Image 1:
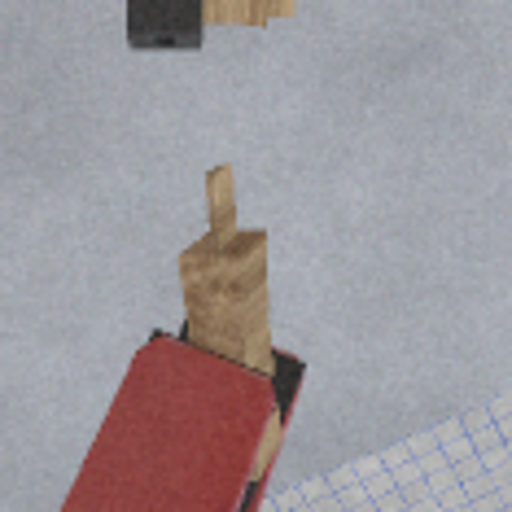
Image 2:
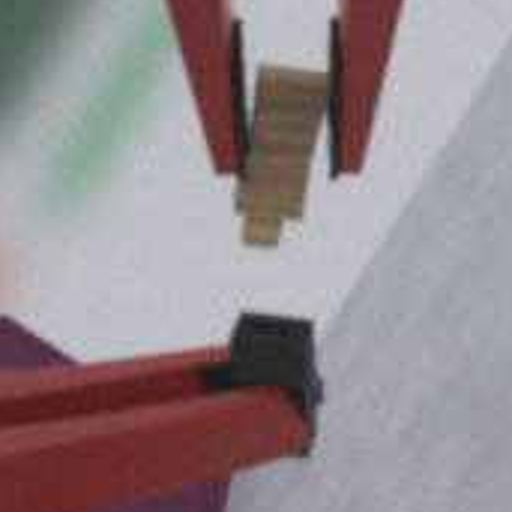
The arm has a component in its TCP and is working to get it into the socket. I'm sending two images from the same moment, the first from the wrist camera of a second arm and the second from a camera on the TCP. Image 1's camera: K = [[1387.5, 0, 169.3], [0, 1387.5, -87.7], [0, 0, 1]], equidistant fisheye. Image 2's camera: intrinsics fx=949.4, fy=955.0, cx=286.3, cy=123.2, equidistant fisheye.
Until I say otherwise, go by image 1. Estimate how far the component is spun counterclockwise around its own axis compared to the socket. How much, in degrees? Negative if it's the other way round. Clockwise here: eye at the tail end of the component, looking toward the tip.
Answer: +19
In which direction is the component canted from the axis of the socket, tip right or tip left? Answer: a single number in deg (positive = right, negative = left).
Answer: -5
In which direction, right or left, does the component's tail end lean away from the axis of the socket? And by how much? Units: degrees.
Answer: 5° right
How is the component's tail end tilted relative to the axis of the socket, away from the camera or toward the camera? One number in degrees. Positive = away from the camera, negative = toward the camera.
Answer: +12
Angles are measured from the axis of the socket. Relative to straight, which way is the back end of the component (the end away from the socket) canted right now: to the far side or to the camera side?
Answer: Far side
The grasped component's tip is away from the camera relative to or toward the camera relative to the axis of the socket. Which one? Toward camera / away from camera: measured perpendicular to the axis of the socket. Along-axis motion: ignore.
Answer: toward
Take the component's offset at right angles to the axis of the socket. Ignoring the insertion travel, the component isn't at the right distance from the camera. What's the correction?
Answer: Move it farther from the camera.
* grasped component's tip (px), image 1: (217, 169)
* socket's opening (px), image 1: (165, 41)
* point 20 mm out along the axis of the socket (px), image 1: (165, 269)
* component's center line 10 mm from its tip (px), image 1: (226, 282)
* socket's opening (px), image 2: (271, 328)
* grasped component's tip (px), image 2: (259, 246)
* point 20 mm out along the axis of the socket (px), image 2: (264, 214)
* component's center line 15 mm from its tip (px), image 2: (278, 154)
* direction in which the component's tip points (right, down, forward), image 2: [-0.19, 0.89, 0.42]
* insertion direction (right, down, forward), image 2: [0.04, 0.89, 0.46]
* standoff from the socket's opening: 11.4 mm
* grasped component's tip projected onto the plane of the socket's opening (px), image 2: (263, 308)
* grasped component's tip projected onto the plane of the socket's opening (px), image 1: (216, 37)
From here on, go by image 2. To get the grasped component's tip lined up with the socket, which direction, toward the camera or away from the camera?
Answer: toward
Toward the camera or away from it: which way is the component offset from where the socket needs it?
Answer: Away
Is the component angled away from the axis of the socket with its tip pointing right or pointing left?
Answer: left
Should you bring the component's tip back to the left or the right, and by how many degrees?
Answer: The right, 13°
